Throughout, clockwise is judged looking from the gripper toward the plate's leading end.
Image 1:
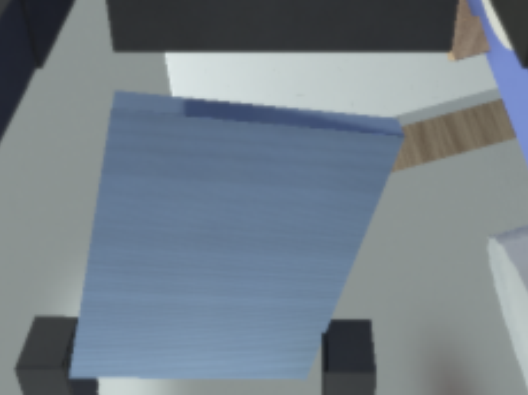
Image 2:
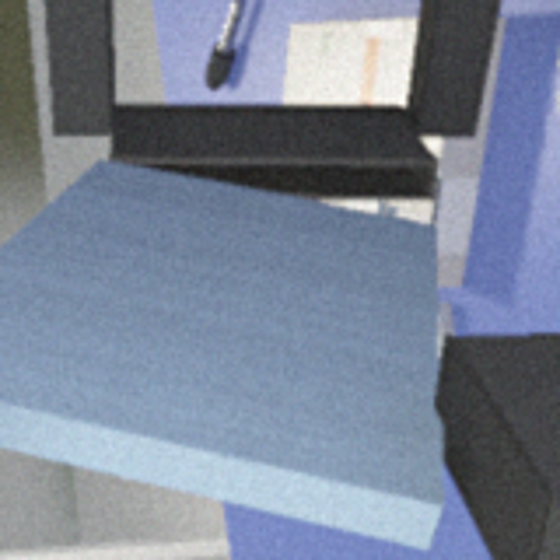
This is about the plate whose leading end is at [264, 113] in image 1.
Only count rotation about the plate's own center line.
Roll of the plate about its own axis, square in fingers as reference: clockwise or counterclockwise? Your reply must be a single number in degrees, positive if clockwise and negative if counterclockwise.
8
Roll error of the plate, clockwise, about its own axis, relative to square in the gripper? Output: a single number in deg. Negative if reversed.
8
